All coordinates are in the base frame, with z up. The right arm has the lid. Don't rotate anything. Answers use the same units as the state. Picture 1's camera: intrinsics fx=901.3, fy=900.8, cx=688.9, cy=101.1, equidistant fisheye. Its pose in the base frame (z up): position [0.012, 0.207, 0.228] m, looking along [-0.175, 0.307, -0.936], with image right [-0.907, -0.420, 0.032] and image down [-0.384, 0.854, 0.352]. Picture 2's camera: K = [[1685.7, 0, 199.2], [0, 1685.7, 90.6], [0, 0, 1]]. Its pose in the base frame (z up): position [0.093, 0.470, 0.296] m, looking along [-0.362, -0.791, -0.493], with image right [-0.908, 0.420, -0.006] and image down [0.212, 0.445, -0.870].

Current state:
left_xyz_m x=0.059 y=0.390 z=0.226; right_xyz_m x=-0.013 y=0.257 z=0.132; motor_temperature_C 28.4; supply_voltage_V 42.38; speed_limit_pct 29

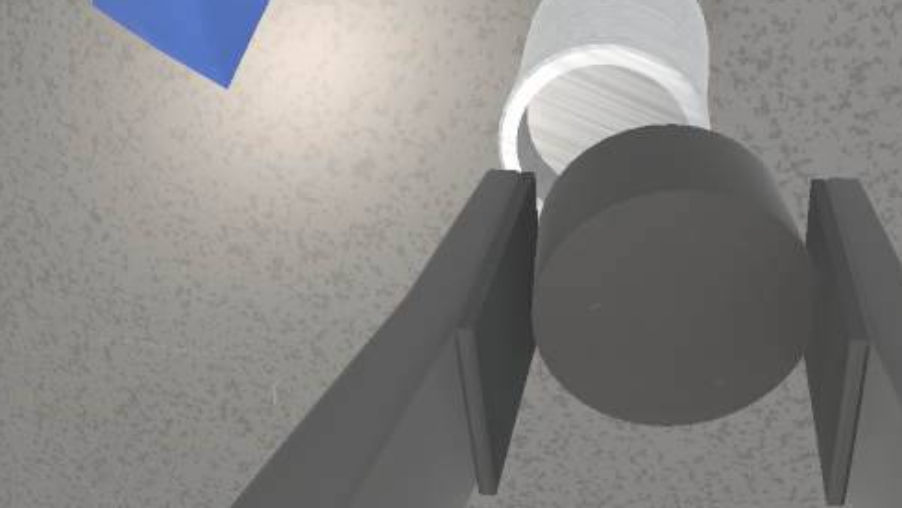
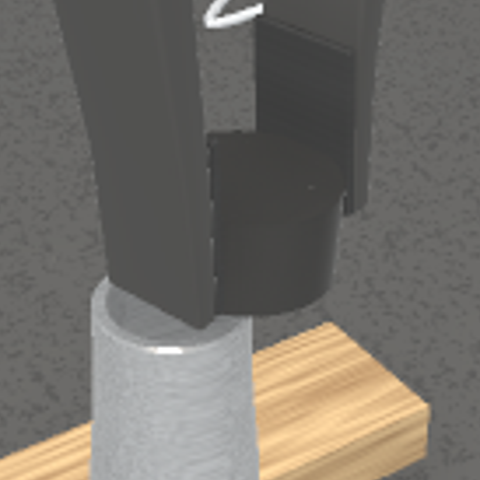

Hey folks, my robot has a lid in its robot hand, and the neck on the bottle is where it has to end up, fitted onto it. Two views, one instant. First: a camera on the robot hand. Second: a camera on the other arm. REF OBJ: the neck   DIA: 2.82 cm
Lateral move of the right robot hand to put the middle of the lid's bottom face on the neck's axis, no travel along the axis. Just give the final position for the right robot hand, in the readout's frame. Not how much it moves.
x=-0.002 y=0.252 z=0.132
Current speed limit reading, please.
29%
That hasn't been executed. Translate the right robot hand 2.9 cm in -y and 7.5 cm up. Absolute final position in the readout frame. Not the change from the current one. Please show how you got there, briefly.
Now at x=-0.013 y=0.257 z=0.132
Move by x=0.000 y=-0.029 z=0.075
x: -0.013 + 0.000 = -0.013
y: 0.257 - 0.029 = 0.228
z: 0.132 + 0.075 = 0.207
So: x=-0.013 y=0.228 z=0.207
